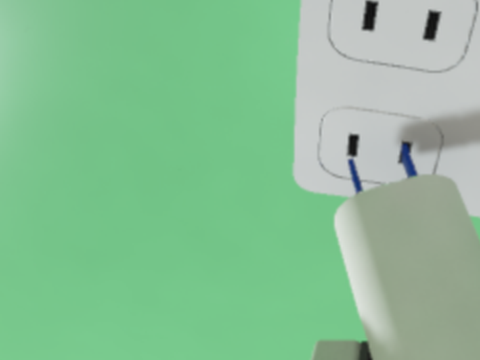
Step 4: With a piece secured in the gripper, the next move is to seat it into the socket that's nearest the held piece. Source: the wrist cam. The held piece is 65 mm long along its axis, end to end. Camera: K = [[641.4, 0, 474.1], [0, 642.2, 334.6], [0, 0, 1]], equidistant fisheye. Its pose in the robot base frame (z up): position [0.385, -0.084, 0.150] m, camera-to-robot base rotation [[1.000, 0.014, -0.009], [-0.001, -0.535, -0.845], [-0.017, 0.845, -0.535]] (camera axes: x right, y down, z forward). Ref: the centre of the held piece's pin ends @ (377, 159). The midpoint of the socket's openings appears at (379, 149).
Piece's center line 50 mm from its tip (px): (441, 343)
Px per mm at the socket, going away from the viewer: 3.1
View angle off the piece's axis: 48 degrees
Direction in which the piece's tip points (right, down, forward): [-0.32, -0.86, 0.40]
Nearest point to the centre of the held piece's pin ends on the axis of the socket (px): (377, 160)
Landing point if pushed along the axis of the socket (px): (379, 148)

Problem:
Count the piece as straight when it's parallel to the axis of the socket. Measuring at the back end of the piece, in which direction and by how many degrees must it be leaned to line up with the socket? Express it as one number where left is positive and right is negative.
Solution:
+21°

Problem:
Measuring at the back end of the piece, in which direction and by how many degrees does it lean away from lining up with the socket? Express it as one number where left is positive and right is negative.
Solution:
-21°

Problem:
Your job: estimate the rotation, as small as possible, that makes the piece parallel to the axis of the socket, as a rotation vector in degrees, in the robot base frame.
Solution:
[-7, -20, 0]

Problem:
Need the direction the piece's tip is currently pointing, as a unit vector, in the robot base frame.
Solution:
[-0.34, 0.12, -0.93]

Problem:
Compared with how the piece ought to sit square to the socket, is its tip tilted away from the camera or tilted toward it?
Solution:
Toward it

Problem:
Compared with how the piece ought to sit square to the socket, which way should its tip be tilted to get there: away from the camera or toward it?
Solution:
Away from the camera

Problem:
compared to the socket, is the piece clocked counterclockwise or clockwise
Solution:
counterclockwise

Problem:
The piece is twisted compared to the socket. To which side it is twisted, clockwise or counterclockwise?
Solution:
Counterclockwise
